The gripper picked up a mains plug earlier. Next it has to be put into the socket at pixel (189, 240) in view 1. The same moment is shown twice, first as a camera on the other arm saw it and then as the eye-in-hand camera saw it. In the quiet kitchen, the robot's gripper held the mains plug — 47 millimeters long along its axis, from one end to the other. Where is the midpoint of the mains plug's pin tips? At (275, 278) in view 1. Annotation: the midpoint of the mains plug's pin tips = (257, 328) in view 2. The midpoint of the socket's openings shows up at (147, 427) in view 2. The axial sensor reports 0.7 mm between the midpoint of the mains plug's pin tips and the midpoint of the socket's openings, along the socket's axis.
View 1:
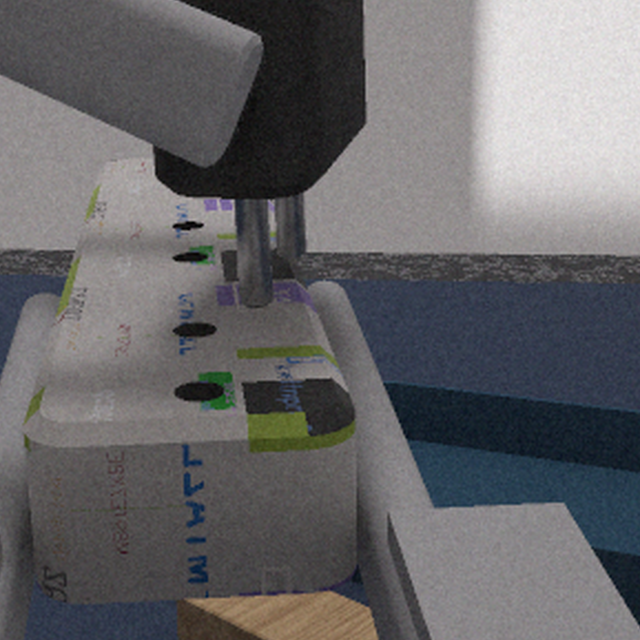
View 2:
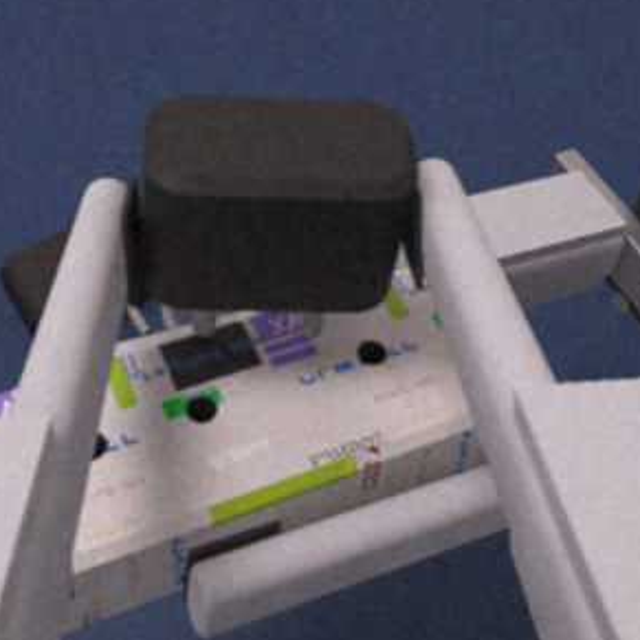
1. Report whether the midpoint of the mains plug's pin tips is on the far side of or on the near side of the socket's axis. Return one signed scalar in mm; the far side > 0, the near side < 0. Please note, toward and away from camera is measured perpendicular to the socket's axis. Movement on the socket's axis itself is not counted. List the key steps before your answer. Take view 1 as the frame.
View 1: tip at (275, 278), socket at (189, 240)
View 2: tip at (257, 328), socket at (147, 427)
Let g be the gap along the axis, d the offset away from view 1's camera, and s the offset to the right in view 1
s ≈ 12.6 mm
In view 1 it looks -5.7 mm out along the axis: 0.96 g + 0.27 d - 0.01 s = -5.7
In view 2 it looks 20.5 mm across the axis (right is positive): -0.98 d - 0.21 s = 20.5
Solving: g = 0.8 mm, d = -23.6 mm
=> -23.6
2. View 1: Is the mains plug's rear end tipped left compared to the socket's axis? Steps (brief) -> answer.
Tip at (275, 278)
30 mm back along its center line: (264, 62)
If it were straight, that would be at (270, 60)
The difference has a component of 7.4 px left
At about 7.66 px/mm, that's 7.4 / 7.66 = 1.0 mm
Its rear end leans asin(1.0 / 30) = 2° that way, so its tip points right
=> yes
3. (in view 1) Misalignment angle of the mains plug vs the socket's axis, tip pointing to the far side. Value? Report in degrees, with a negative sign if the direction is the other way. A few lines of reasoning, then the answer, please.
If it were straight, the mains plug would be seen about 72° from end-on
It's seen about 70° from end-on
Its rear end leans 72 - 70 = 2° to the near side, so its tip points to the far side
=> 2
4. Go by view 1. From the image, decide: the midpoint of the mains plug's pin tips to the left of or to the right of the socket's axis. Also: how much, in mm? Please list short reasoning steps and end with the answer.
Tip at (275, 278), socket at (189, 240)
Gap along the axis ≈ 0.7 mm
Pushed straight in, it lands at (275, 283)
Its miss has a component of 84.7 px right
Scale that way ≈ 6.71 px/mm
Offset = 84.7 / 6.71 = 12.6 mm
=> 12.6 mm right
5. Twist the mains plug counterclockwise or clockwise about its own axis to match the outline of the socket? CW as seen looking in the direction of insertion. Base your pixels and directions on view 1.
counterclockwise
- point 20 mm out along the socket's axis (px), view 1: (183, 116)
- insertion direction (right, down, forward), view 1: [0.04, 0.96, 0.26]
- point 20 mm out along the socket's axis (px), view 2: (142, 353)
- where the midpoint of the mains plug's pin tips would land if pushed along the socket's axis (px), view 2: (256, 331)
